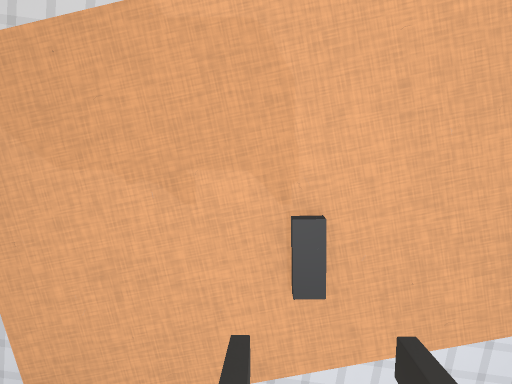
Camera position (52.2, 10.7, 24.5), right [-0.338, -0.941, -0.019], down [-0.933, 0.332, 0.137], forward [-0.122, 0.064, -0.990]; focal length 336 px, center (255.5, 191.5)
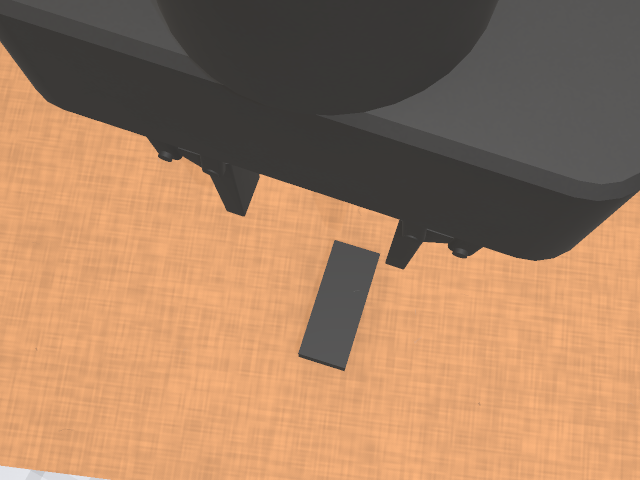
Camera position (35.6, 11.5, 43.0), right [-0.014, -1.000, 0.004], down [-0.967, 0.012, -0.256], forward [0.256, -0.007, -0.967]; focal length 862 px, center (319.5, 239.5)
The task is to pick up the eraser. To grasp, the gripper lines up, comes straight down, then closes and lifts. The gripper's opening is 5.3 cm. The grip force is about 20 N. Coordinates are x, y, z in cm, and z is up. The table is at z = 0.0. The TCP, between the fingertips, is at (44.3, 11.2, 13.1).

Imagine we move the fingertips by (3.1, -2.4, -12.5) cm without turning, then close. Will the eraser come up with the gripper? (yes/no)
no
